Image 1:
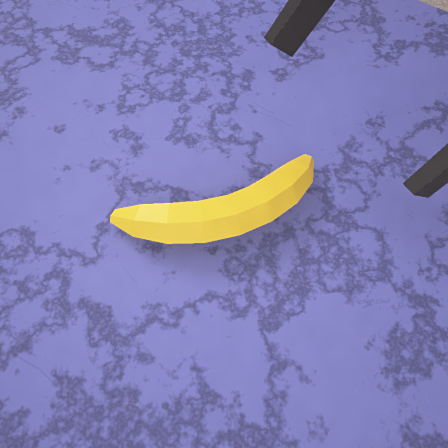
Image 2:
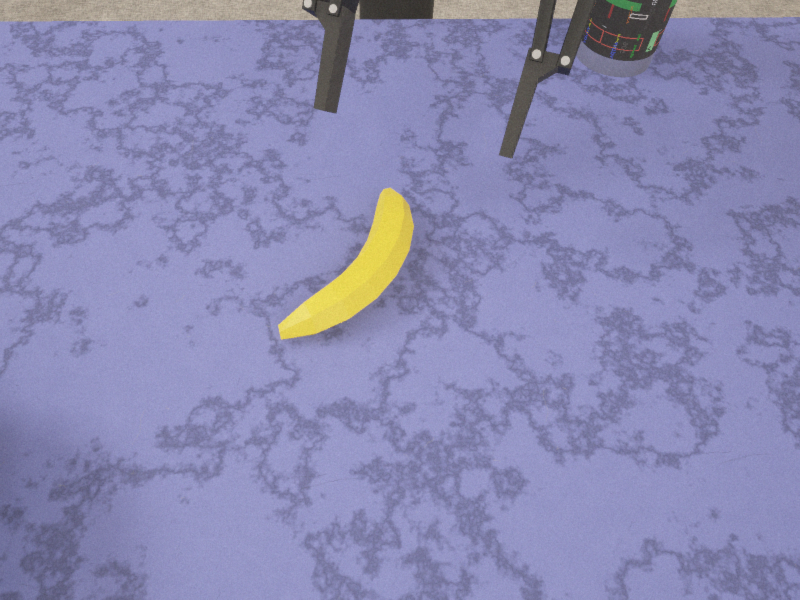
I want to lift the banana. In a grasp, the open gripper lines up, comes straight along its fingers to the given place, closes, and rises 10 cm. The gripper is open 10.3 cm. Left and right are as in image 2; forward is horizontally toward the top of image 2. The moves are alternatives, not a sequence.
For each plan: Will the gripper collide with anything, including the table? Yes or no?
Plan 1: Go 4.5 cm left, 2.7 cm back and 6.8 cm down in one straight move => Yes
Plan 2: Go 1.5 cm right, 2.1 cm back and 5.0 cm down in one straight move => No
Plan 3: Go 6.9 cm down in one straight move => Yes
